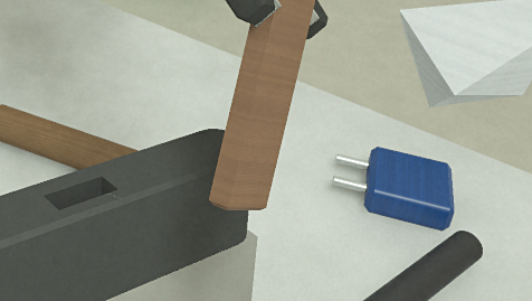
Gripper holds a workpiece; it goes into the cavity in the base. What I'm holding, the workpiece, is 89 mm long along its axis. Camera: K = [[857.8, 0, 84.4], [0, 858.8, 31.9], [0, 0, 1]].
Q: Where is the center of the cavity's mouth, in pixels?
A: (81, 192)
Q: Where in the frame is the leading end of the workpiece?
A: (237, 207)
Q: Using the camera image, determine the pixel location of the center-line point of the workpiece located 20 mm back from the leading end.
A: (255, 127)
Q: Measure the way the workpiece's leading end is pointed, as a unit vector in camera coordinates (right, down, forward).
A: [-0.23, 0.97, 0.02]
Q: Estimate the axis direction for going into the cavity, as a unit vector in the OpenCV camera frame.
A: [-0.01, 0.93, 0.37]
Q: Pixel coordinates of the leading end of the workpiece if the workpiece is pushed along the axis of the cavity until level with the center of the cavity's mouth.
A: (234, 240)
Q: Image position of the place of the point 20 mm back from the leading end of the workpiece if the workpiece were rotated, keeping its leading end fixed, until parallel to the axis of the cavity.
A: (243, 134)
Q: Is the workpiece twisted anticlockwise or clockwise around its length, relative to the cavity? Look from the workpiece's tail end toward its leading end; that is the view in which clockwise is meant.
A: Anticlockwise
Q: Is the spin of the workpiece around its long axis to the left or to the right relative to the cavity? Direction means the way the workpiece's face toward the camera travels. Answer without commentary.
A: Right
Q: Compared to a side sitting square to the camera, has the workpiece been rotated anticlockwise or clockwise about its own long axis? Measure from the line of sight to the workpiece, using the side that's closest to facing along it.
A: Clockwise
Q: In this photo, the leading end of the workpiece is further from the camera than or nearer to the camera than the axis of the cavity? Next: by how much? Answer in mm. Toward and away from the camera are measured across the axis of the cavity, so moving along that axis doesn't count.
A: 17.5 mm nearer
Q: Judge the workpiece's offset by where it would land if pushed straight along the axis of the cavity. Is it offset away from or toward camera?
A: Toward
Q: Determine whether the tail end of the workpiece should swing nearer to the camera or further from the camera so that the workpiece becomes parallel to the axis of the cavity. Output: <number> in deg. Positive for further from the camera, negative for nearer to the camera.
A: -22
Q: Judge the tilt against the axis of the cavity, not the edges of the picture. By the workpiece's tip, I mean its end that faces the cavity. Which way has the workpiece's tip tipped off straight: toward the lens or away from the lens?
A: Toward the lens, by 22°.
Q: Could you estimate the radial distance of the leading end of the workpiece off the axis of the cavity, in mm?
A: 43.7
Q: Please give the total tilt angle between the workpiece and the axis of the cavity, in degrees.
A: 24
